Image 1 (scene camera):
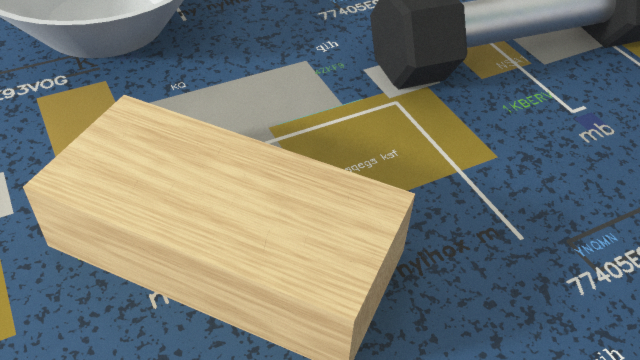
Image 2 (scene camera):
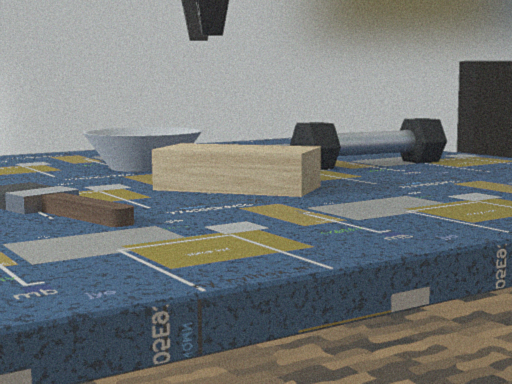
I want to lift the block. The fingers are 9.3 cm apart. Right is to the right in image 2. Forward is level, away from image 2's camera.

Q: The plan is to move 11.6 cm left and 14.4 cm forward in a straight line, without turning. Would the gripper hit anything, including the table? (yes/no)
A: no
